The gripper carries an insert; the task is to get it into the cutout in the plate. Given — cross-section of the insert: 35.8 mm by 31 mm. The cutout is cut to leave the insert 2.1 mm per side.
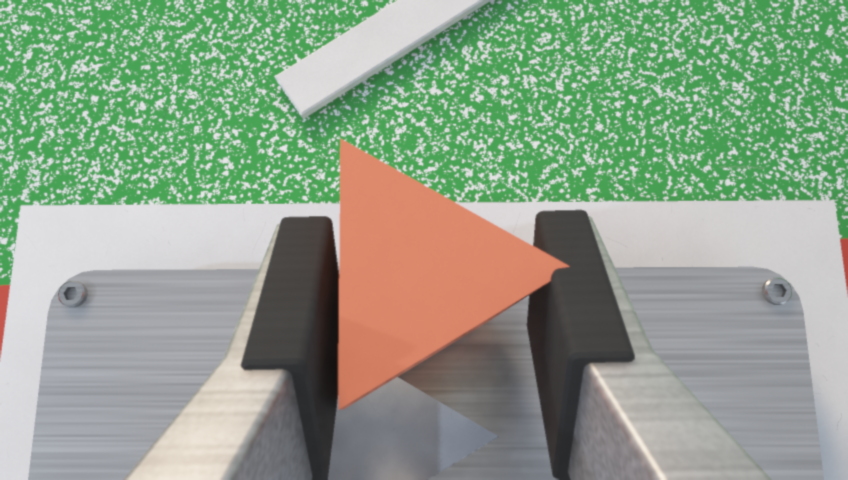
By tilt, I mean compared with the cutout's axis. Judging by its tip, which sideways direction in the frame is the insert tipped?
Left
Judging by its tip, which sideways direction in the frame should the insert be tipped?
Right
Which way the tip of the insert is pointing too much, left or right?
It points too much to the left.
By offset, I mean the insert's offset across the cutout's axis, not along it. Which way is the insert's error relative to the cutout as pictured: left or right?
Right
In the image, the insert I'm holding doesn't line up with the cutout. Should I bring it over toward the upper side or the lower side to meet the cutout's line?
lower
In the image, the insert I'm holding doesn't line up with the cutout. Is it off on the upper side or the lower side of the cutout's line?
upper
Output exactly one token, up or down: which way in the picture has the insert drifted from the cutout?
up
